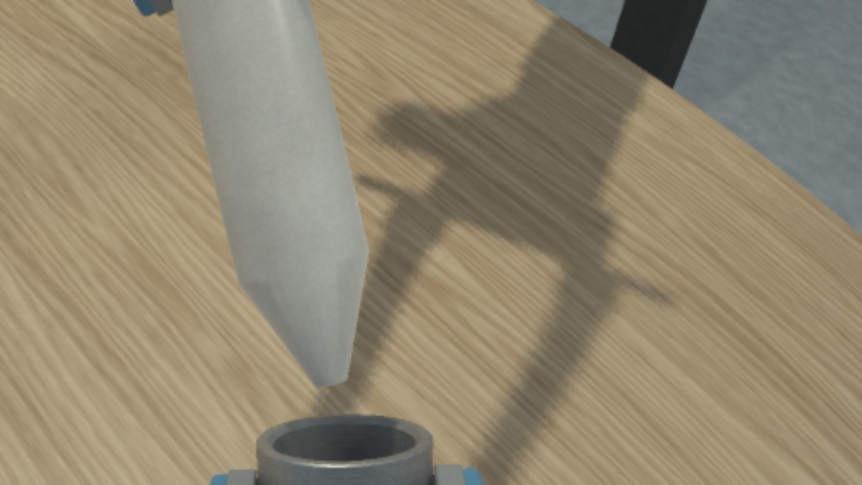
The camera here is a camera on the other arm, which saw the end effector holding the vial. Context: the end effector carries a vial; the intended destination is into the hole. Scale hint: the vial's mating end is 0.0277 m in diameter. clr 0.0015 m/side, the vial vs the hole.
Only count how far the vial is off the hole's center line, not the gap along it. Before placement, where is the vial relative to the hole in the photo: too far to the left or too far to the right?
It's too far to the left.

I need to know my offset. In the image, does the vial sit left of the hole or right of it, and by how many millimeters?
Left of it, 2.5 mm

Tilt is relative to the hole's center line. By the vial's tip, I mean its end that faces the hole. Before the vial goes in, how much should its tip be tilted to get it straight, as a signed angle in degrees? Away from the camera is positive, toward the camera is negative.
+3°

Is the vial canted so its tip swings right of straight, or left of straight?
Right
